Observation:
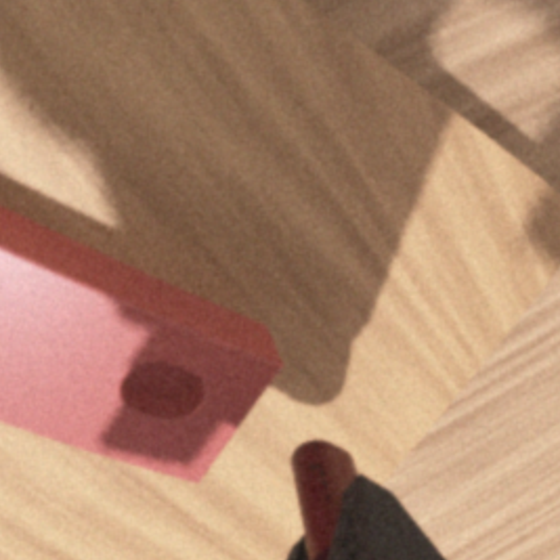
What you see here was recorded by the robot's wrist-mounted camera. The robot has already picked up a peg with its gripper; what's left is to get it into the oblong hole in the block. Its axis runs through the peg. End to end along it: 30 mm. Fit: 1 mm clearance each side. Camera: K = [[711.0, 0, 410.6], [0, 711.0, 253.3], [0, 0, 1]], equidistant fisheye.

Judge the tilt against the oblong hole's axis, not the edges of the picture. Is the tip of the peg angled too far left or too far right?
Too far right
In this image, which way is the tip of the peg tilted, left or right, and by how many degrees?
Right, 8 degrees
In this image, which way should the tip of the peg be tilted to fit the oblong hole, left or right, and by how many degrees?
Left, 8 degrees
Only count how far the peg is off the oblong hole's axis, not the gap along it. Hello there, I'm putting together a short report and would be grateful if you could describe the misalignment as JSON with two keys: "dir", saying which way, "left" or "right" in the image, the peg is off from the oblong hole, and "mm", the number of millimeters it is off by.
{"dir": "right", "mm": 25.0}
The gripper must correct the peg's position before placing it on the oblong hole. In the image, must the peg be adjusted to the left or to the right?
To the left
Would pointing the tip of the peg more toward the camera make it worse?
No
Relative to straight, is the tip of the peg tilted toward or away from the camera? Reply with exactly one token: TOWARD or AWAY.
AWAY
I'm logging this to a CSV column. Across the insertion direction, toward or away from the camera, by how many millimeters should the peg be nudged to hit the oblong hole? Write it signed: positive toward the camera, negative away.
27.6
